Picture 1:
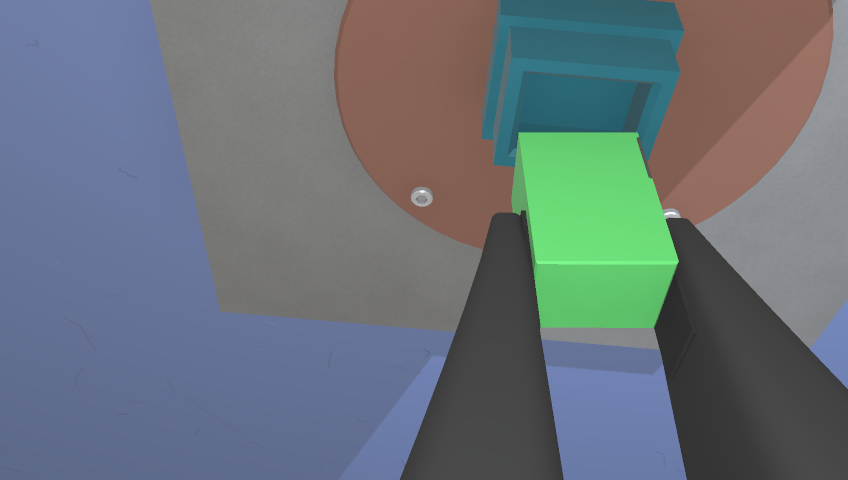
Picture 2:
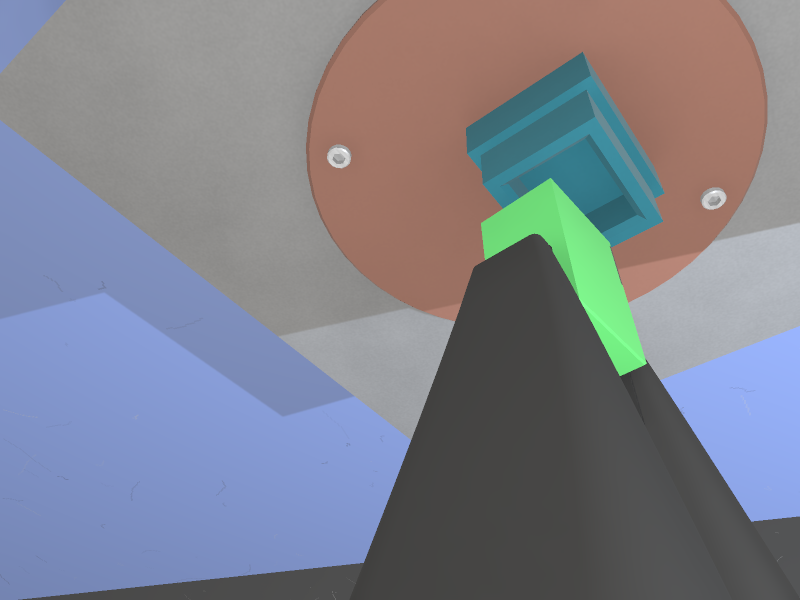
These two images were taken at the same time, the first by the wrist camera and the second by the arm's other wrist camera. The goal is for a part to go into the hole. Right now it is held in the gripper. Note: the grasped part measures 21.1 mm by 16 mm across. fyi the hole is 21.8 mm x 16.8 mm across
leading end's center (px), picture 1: (571, 166)
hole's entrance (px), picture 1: (580, 121)
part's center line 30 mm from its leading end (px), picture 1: (596, 290)
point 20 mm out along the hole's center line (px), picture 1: (591, 195)
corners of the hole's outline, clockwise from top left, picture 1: (529, 77), (653, 88), (627, 162), (514, 152)
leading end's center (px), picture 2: (545, 231)
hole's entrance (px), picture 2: (574, 203)
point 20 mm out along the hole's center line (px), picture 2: (590, 269)
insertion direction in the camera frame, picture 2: [0.04, -0.69, 0.72]
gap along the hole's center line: 4.9 mm
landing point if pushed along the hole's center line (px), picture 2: (543, 217)
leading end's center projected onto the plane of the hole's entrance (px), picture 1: (569, 149)
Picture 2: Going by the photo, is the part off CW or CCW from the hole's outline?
It's off 4° CCW.
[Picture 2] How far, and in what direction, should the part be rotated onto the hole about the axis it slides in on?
4 degrees clockwise
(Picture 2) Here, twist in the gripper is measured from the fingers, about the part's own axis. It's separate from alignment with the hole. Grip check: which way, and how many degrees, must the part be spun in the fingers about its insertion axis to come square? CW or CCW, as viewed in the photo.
CW 2°
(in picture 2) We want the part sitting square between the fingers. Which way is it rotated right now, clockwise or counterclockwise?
Right now it's rotated counterclockwise, by 2°.
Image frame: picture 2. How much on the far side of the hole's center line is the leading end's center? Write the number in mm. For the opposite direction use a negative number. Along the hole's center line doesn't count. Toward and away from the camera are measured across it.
1.7
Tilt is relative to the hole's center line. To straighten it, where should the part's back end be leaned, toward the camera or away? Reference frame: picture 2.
It should be leaned toward the camera.
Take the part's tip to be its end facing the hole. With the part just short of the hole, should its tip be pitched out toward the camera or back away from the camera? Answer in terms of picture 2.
Back away from the camera
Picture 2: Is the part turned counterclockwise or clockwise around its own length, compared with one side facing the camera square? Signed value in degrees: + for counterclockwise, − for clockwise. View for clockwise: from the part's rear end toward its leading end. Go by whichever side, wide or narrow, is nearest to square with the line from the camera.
25
